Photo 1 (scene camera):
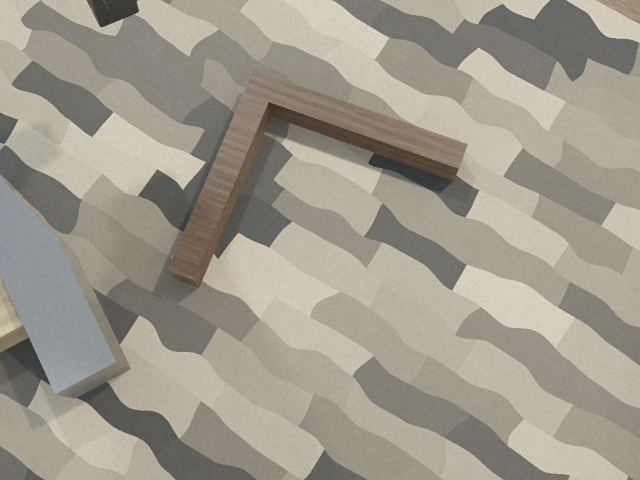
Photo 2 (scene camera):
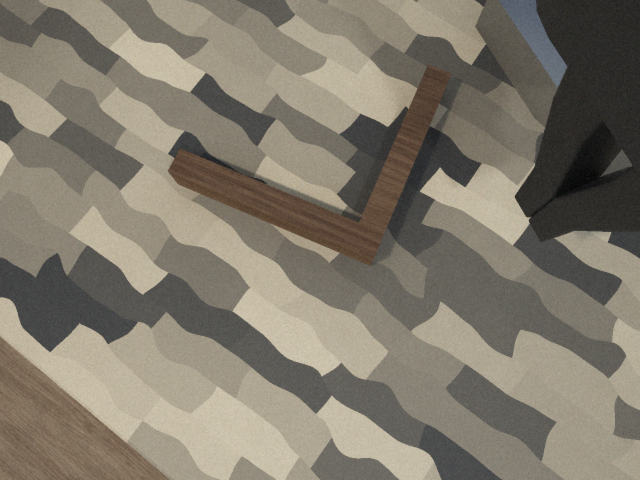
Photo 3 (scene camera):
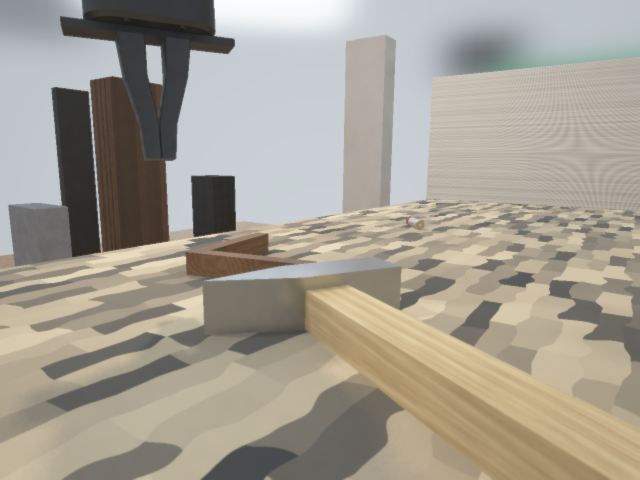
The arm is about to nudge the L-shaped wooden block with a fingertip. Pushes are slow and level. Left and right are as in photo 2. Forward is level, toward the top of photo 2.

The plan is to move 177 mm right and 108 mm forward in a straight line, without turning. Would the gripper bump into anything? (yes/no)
no
